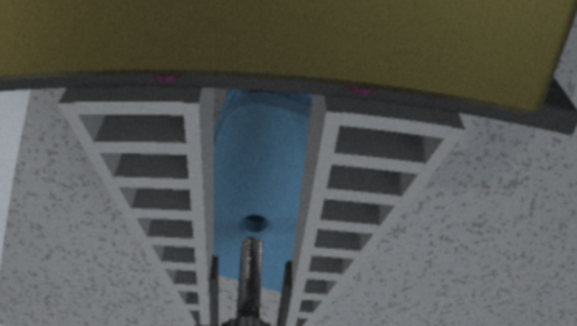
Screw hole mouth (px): (255, 226)
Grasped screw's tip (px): (252, 243)
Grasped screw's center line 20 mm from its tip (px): (249, 286)
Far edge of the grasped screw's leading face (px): (251, 250)
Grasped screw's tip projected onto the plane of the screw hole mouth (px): (253, 227)
